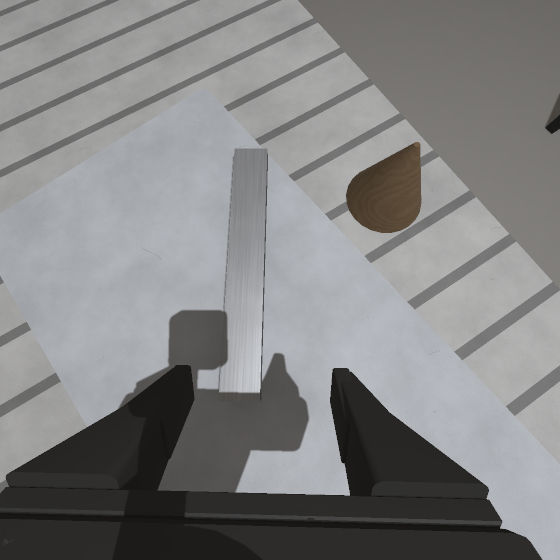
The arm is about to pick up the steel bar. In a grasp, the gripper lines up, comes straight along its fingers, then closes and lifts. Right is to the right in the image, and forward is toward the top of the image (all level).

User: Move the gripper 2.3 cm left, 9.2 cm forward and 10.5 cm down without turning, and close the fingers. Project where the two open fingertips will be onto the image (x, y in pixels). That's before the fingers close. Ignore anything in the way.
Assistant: (210, 263) and (281, 264)

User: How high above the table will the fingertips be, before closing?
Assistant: 1.4 cm

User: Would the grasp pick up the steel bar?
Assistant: Yes.

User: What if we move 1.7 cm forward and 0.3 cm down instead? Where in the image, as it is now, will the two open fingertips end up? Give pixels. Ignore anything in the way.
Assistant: (197, 345) and (328, 347)

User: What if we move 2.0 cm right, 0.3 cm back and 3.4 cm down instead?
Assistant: (245, 384) and (357, 386)

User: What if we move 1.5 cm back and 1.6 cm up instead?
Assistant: (177, 426) and (339, 429)

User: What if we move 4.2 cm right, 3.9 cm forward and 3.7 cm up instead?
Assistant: (285, 279) and (458, 281)
